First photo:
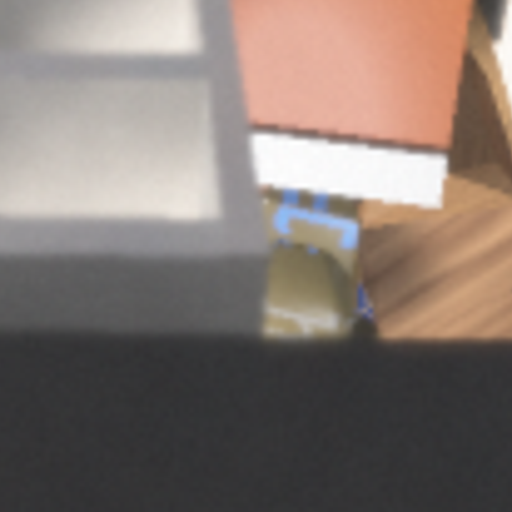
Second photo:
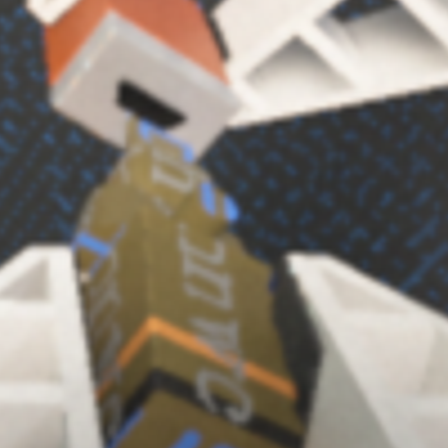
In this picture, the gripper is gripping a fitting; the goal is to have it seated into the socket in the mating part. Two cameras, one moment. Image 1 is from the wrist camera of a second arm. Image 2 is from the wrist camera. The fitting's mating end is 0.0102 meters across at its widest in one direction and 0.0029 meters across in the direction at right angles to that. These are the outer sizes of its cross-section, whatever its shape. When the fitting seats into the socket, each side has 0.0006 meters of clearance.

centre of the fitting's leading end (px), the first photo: (311, 197)
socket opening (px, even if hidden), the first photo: (317, 135)
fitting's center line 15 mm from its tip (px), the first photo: (297, 290)
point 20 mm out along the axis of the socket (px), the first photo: (302, 280)
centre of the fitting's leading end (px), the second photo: (154, 138)
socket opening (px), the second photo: (147, 108)
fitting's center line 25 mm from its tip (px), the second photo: (164, 249)
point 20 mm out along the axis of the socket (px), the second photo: (166, 179)
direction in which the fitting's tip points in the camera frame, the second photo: [0.10, -0.50, 0.86]
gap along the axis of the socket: 9 mm
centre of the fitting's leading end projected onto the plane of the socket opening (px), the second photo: (146, 109)
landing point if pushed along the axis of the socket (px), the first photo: (317, 134)
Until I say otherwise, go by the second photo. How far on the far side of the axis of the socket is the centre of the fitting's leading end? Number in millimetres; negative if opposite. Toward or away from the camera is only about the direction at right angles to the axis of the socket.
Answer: 0
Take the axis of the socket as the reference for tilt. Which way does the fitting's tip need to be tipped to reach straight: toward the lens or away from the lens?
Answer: Away from the lens, by 2°.
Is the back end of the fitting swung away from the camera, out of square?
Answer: Yes
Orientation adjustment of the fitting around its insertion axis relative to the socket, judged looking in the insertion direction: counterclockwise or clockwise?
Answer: clockwise
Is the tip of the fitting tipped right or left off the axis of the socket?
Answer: right
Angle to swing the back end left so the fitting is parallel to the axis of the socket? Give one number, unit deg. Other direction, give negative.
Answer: -5
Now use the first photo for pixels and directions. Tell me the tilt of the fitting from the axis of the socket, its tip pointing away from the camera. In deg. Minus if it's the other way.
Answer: -5
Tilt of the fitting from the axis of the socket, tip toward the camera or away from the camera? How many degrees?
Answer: toward, 5°
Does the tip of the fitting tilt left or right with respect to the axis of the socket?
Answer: right
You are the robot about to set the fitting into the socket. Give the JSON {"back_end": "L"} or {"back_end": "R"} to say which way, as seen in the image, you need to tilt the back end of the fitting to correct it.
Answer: {"back_end": "R"}
